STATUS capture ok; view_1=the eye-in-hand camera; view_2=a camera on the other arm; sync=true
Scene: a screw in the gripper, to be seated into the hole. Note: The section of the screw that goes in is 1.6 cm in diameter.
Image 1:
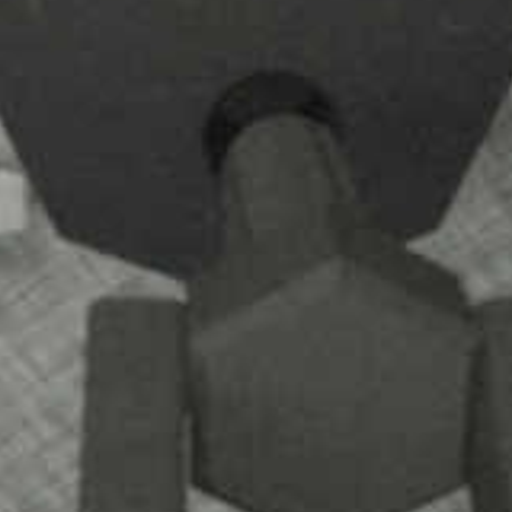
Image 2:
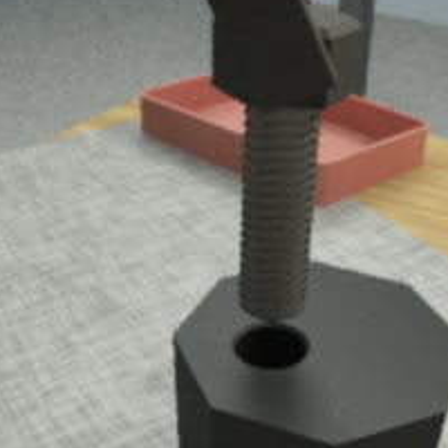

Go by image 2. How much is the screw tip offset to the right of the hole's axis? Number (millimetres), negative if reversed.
-0.2
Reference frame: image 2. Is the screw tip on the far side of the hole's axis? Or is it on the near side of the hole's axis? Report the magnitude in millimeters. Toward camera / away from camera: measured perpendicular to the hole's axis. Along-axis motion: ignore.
near side, 0.5 mm
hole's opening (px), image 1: (273,141)
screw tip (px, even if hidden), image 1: (283,172)
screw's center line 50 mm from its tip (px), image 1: (318,339)
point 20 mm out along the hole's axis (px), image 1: (283,190)
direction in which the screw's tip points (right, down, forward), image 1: [0.00, -0.46, 0.89]
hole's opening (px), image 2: (270,344)
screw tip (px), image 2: (272,303)
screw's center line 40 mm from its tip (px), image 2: (281,141)
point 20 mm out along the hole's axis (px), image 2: (274,274)
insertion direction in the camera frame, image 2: [-0.04, 0.80, 0.60]
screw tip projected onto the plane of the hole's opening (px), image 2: (269,345)
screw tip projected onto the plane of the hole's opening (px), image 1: (276,143)
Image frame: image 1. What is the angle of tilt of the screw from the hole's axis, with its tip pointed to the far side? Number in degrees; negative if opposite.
0
